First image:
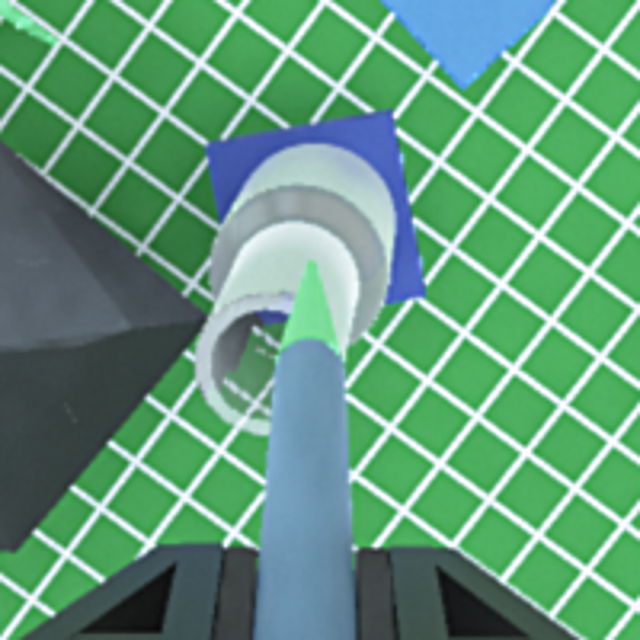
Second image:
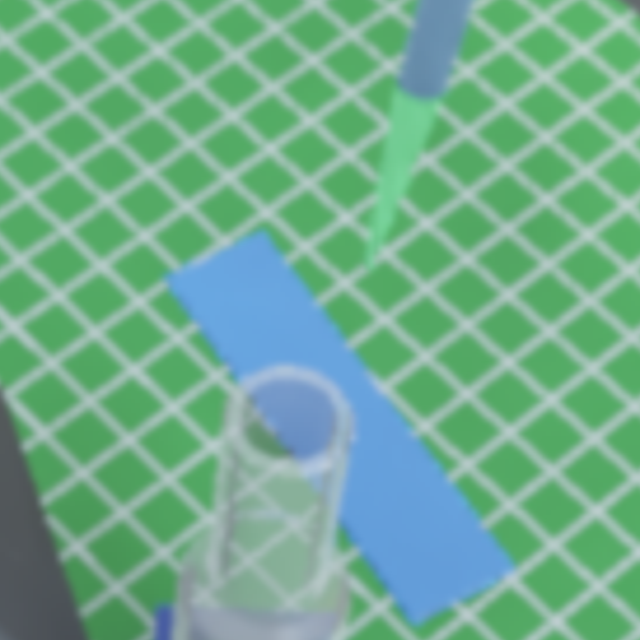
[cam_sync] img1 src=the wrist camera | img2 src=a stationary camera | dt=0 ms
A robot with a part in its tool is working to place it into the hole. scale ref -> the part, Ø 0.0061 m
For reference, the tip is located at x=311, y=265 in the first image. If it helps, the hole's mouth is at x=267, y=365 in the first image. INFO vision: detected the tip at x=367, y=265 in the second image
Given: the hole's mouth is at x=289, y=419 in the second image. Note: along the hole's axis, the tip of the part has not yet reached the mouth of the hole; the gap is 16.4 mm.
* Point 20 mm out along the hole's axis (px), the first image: x=250, y=417
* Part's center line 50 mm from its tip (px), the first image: x=309, y=404
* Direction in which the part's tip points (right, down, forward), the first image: [-0.02, -0.14, 0.99]
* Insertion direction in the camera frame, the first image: [0.05, -0.14, 0.99]
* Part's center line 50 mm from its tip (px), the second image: x=436, y=33
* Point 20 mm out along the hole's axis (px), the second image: x=301, y=337
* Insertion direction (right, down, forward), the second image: [0.00, 0.57, 0.82]
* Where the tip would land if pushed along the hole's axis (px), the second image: x=356, y=333
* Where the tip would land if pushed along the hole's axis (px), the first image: x=321, y=233
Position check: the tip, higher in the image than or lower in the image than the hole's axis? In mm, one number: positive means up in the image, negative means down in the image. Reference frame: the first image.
15.9
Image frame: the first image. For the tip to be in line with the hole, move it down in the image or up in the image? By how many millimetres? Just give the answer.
Down, 15.9 mm
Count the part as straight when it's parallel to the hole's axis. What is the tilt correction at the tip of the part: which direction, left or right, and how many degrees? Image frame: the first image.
Right, 3.8°
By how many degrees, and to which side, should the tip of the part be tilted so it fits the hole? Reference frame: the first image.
3.8° to the right
